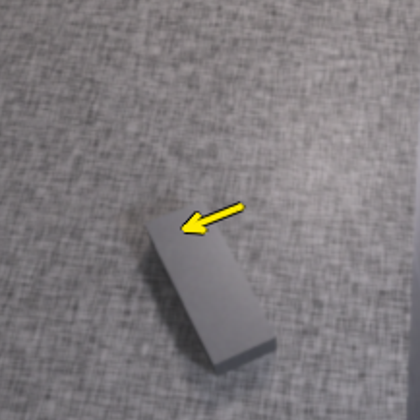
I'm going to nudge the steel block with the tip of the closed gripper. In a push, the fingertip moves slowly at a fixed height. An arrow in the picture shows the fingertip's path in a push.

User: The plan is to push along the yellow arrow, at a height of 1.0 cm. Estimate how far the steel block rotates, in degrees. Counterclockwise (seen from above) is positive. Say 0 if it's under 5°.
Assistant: 27
